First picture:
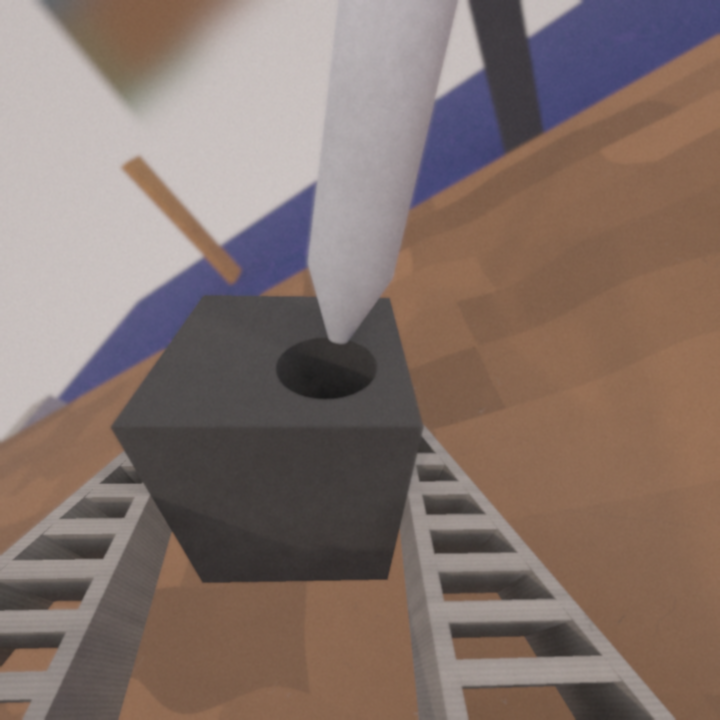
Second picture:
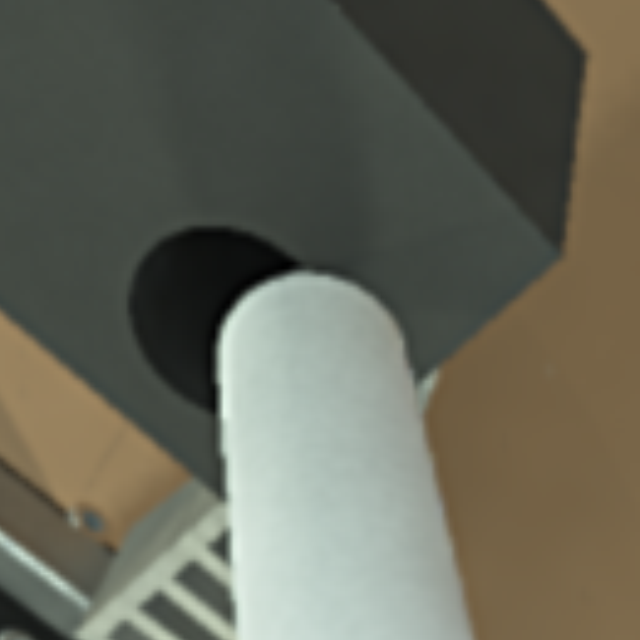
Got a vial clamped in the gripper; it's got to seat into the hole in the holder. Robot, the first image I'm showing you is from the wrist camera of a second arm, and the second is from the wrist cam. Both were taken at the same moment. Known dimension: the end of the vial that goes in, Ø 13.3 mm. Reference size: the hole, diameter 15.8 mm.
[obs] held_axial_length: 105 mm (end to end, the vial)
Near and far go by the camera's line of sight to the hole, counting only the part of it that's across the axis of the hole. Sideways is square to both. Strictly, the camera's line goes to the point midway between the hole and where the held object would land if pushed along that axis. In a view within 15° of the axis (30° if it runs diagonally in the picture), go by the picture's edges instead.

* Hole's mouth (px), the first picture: (326, 364)
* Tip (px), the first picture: (338, 339)
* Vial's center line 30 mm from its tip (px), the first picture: (374, 131)
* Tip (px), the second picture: (303, 294)
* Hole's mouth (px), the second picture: (232, 327)
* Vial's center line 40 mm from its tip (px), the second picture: (346, 575)
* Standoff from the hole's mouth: 1 mm
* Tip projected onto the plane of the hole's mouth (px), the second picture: (304, 291)
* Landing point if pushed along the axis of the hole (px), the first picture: (338, 341)
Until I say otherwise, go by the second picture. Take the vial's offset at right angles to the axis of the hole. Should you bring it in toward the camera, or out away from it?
Out away from it
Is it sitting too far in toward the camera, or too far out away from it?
Too far in toward the camera
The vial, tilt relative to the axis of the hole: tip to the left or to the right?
Left
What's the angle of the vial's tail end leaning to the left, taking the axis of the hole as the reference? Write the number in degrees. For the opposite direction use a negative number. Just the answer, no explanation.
-11
